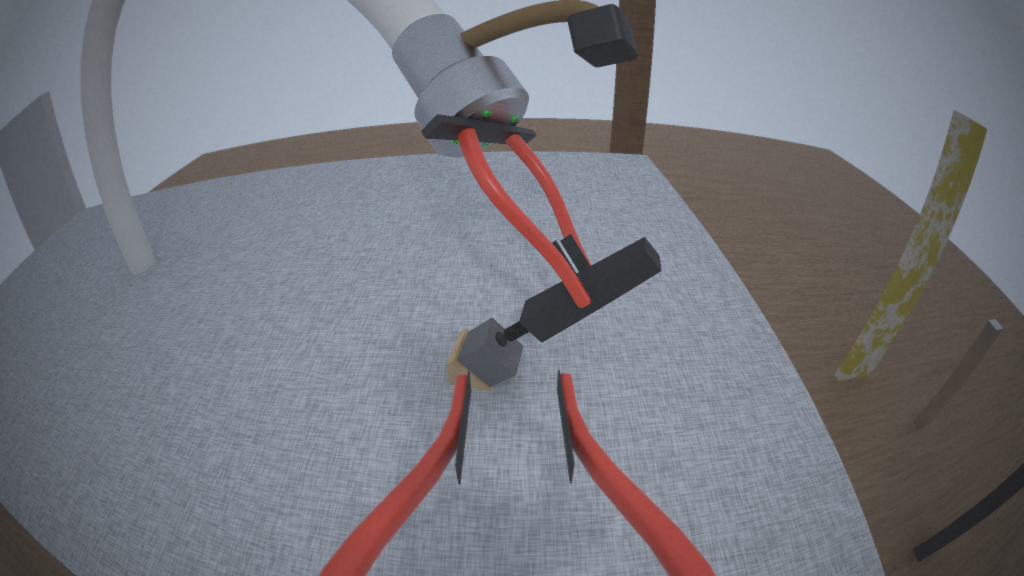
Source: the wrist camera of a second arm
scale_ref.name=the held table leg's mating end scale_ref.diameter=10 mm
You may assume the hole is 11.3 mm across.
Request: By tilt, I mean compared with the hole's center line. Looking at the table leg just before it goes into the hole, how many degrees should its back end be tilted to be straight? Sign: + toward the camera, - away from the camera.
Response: -2°
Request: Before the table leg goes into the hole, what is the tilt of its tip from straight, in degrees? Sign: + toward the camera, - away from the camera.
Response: -2°
